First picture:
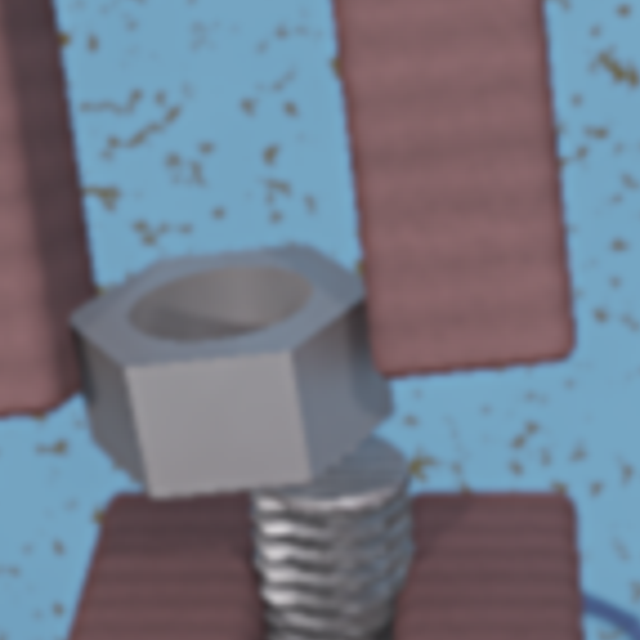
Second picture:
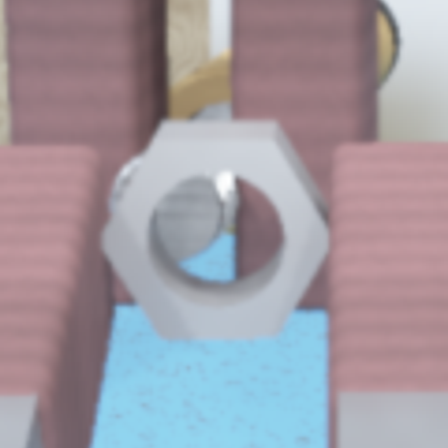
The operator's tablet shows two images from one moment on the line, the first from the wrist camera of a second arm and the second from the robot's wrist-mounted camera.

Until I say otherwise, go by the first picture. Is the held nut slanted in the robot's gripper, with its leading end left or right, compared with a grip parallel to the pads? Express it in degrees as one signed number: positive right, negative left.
0
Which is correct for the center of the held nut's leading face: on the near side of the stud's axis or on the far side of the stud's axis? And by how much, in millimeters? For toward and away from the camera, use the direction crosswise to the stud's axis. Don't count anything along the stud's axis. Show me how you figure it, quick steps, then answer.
The first picture: leading end at [244, 433], stud at [330, 463]
The second picture: leading end at [222, 217], stud at [166, 209]
Let g be the gap along the axis, d the offset away from the first picture's camera, and s the offset to the right in the first picture
s ≈ -4.0 mm
In the first picture it looks 1.6 mm out along the axis: 0.88 g + 0.48 d + 0.01 s = 1.6
In the second picture it looks 2.9 mm across the axis (down is positive): 0.79 d - 0.62 s = 2.9
Solving: g = 1.6 mm, d = 0.5 mm
Answer: far side, 0.5 mm
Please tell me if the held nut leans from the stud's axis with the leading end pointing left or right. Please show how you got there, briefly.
Leading end at [244, 433]
10 mm back along its center line: [208, 238]
If it were straight, that would be at [231, 239]
The difference has a component of 22.9 px left
At about 21.92 px/mm, that's 22.9 / 21.92 = 1.0 mm
Its rear end leans asin(1.0 / 10) = 6° that way, so its leading end points right
Answer: right
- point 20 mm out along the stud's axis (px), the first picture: [312, 61]
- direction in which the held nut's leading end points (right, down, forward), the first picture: [0.11, 0.84, 0.52]
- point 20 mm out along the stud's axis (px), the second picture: [98, 273]
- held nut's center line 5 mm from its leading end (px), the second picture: [217, 234]
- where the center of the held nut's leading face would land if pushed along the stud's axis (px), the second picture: [226, 212]
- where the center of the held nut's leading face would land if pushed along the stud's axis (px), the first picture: [246, 462]
